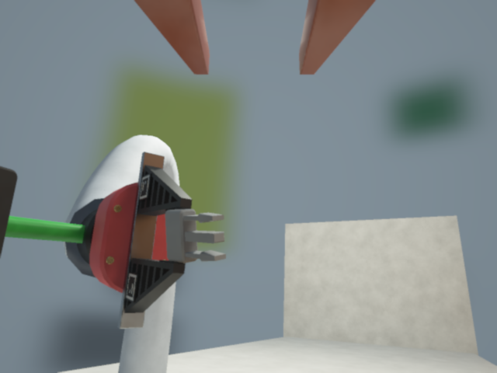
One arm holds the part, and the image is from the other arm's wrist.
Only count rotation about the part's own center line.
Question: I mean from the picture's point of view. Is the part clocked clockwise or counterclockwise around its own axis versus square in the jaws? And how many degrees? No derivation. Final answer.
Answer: 12 degrees counterclockwise
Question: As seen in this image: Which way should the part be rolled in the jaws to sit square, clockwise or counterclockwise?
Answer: Clockwise
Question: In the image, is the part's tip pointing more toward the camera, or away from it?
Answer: Toward
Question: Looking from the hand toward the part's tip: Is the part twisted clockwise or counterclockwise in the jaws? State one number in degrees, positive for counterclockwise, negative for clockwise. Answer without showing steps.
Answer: -12
